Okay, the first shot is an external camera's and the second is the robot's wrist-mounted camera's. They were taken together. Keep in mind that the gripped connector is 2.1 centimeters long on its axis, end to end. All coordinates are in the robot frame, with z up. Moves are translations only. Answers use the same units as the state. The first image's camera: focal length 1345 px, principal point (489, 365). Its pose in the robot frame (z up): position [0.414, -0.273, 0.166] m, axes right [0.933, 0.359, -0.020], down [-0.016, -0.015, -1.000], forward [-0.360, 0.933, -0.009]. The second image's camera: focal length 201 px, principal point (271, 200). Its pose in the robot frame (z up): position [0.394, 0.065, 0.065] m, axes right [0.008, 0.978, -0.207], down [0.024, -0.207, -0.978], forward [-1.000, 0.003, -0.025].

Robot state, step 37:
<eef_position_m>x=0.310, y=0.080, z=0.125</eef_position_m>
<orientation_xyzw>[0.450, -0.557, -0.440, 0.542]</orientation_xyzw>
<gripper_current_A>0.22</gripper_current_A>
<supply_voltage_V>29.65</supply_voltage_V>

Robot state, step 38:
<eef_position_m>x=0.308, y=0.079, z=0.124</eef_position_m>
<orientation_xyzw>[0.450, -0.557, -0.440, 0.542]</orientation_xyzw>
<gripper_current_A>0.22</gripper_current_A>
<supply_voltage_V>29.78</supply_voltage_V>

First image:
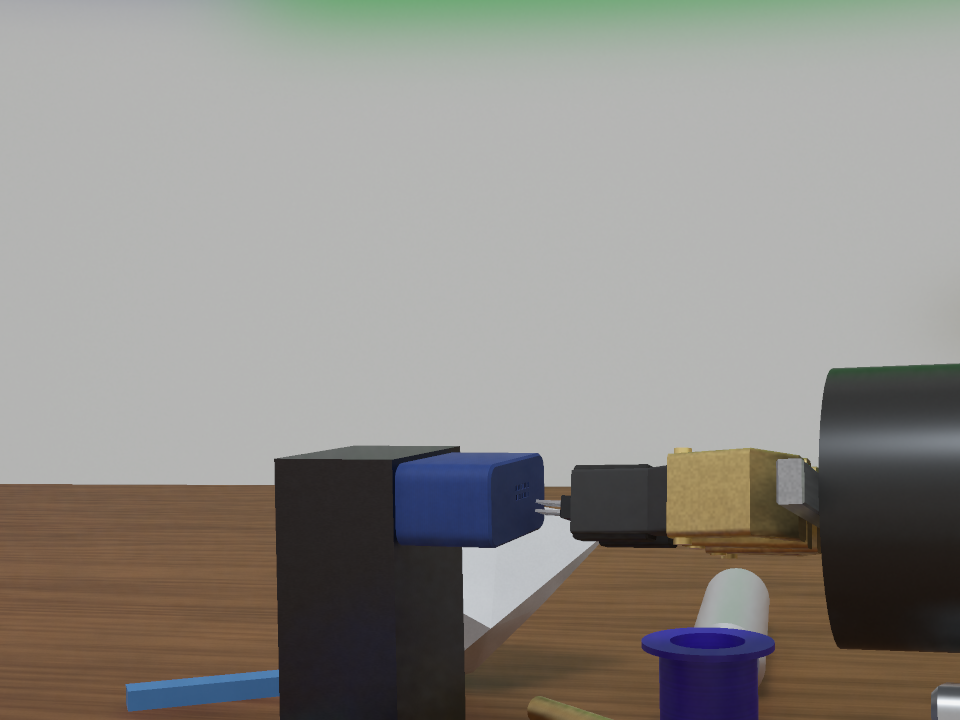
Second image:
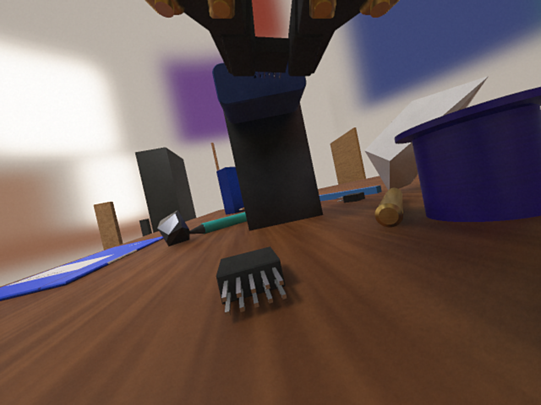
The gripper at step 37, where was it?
x=0.310, y=0.080, z=0.125
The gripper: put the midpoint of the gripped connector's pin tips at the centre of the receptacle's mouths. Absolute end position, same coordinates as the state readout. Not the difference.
x=0.303, y=0.077, z=0.129
